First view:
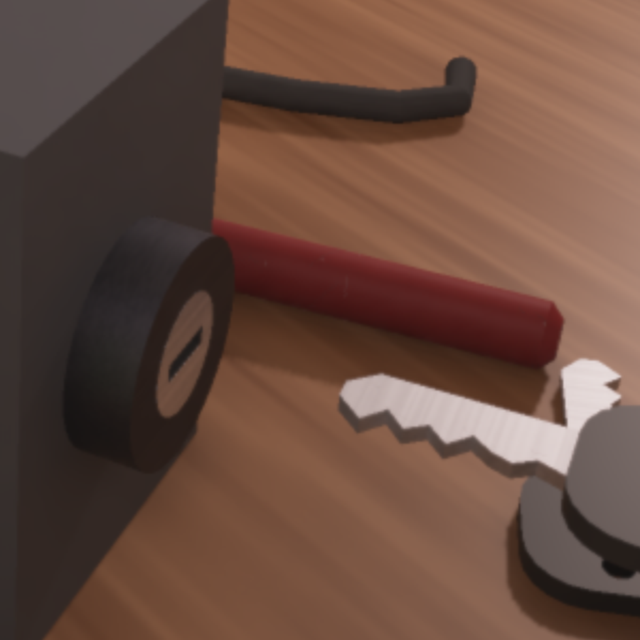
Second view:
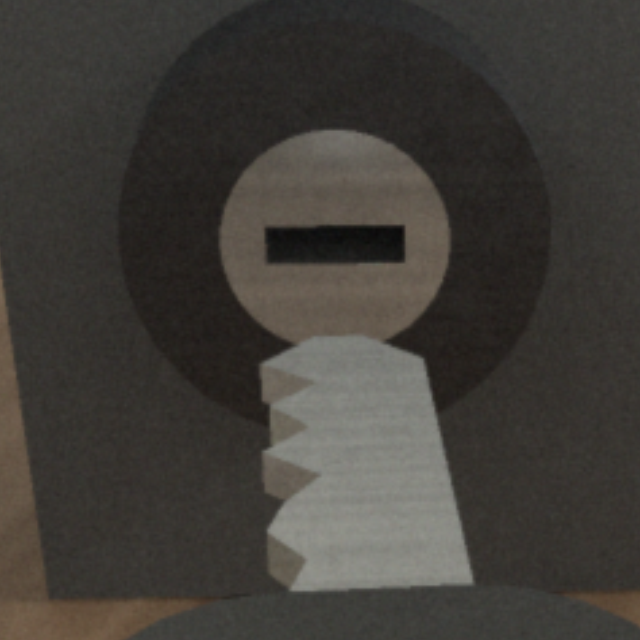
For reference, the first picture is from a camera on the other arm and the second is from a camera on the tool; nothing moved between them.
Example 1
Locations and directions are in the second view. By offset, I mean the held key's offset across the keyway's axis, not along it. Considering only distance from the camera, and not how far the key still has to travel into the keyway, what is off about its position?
It is too close to the camera

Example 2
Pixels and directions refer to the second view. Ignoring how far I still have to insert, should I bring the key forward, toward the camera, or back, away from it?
I should bring it back.

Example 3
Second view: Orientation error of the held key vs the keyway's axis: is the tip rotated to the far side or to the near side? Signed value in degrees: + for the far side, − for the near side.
-0.2

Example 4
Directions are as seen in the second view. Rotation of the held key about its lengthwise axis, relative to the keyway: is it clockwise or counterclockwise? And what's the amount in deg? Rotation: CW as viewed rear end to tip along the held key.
0.0°

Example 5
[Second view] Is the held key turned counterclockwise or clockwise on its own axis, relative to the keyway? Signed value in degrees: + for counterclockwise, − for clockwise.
0.0
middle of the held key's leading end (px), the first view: [342, 395]
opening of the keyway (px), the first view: [185, 353]
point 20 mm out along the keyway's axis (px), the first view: [357, 410]
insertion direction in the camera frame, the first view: [-0.90, -0.23, 0.36]
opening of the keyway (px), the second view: [335, 244]
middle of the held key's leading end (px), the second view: [338, 354]
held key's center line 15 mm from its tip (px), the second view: [356, 501]
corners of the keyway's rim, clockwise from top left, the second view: [264, 226], [405, 224], [404, 263], [266, 264]
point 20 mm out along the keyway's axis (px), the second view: [335, 389]
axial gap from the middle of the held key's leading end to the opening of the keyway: 18.1 mm
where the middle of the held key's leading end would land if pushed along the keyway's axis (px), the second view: [337, 228]
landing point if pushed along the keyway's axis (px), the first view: [186, 345]
